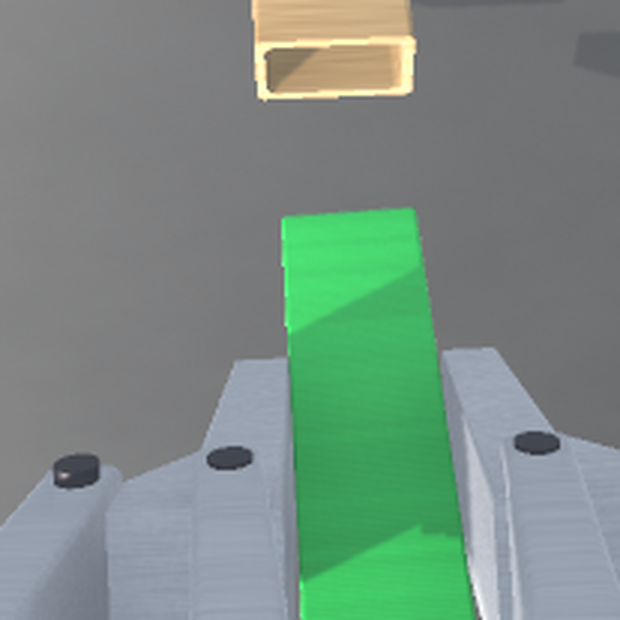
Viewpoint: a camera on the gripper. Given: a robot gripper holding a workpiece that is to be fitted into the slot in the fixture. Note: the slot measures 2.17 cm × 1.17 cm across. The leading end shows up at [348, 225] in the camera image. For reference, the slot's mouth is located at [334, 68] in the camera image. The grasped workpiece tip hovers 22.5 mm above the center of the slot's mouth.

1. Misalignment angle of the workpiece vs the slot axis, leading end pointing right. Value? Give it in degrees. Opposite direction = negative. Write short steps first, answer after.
Leading end at [348, 225]
50 mm back along its center line: [385, 603]
If it were straight, that would be at [375, 607]
The difference has a component of 10.9 px right
At about 8.57 px/mm, that's 10.9 / 8.57 = 1.3 mm
Its rear end leans asin(1.3 / 50) = 1° that way, so its leading end points left
Answer: -1

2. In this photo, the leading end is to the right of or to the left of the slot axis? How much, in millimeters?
right, 0.5 mm

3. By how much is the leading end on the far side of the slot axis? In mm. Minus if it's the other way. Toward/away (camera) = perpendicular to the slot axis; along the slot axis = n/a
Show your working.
Leading end at [348, 225], slot at [334, 68]
Gap along the axis ≈ 22.5 mm
Pushed straight in, it lands at [340, 100]
Its miss has a component of 31.5 px to the far side
Scale that way ≈ 3.82 px/mm
Offset = 31.5 / 3.82 = 8.2 mm
Answer: 8.2

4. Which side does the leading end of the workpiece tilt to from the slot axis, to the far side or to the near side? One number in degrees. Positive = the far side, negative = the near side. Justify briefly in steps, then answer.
If it were straight, the workpiece would be seen about 60° from end-on
It's seen about 58° from end-on
Its rear end leans 60 - 58 = 2° to the near side, so its leading end points to the far side
Answer: 2
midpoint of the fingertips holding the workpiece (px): [369, 431]
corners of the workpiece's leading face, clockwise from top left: [286, 214], [410, 206], [408, 235], [288, 244]
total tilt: 2 deg
